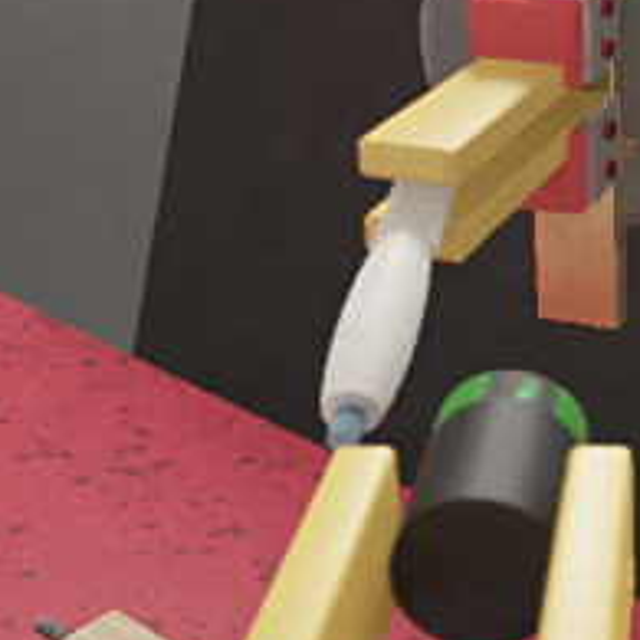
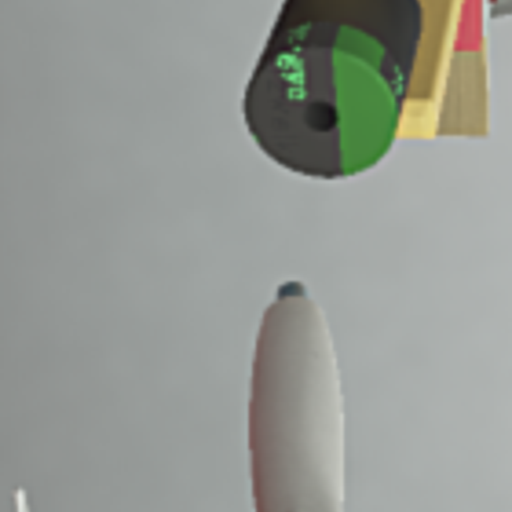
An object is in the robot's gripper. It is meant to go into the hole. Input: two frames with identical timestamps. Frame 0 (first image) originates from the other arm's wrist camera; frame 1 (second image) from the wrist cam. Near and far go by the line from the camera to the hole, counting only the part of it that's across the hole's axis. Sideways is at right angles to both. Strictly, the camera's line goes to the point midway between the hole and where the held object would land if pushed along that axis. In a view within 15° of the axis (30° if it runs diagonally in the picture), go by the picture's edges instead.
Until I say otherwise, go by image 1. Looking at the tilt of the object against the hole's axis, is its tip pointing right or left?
right
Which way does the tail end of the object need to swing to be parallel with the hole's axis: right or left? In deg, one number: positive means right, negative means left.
5
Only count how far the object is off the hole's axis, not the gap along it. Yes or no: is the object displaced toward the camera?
No
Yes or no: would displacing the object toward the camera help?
Yes
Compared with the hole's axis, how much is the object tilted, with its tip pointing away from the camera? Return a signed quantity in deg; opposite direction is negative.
11
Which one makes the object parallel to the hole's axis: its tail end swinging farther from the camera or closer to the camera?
farther
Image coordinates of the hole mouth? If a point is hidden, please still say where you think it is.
[512, 437]
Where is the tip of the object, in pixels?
[342, 442]
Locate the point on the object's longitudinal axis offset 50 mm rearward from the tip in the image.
[419, 202]
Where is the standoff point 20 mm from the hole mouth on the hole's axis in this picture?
[534, 350]
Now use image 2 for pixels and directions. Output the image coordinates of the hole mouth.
[320, 116]
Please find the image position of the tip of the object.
[292, 293]
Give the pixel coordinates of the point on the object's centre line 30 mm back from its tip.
[298, 482]
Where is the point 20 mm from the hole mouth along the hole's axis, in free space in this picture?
[285, 220]
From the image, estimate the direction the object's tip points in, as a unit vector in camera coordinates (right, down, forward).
[-0.19, -0.52, 0.83]
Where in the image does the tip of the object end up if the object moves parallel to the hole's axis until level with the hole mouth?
[300, 265]
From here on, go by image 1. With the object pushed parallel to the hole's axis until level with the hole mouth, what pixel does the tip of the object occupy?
[329, 468]
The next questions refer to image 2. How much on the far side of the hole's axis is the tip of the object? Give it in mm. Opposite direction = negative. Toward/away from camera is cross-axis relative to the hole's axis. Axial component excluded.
21.6
